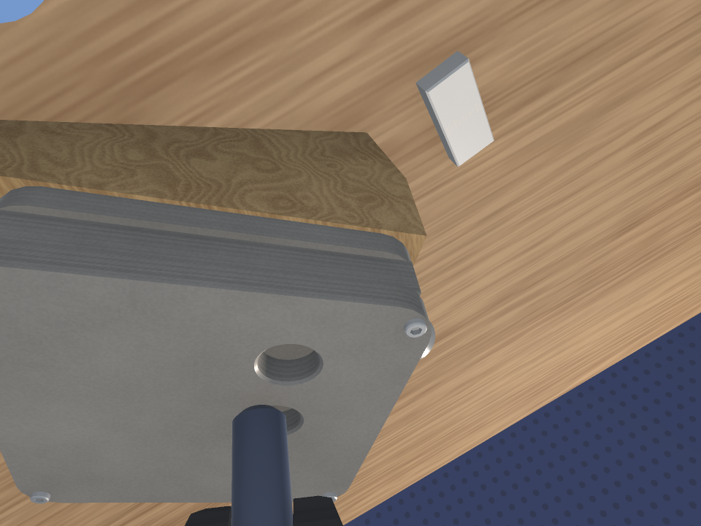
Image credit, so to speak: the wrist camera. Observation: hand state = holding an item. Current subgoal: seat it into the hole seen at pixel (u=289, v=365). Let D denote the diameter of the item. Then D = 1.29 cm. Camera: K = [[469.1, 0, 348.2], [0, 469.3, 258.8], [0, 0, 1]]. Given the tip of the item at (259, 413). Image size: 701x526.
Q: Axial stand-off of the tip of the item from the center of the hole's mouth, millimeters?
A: 4 mm
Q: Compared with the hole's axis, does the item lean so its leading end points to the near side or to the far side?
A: near side
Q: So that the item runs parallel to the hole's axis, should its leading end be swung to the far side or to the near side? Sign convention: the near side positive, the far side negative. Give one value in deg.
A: -5
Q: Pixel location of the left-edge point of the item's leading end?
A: (240, 415)
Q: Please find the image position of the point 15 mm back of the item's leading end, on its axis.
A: (261, 476)
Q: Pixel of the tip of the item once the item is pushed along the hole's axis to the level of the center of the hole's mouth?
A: (259, 400)
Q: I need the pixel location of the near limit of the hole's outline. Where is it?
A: (290, 345)
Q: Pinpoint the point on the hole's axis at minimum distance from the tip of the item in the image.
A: (289, 379)
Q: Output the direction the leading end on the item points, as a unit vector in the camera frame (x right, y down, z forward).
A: [-0.16, -0.72, 0.68]
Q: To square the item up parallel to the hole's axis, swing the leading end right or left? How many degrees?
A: 4 degrees right
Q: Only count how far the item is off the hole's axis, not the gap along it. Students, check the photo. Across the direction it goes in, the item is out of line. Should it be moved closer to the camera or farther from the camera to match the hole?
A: Closer
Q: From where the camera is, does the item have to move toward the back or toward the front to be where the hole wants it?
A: front
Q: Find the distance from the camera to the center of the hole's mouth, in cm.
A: 11.4 cm
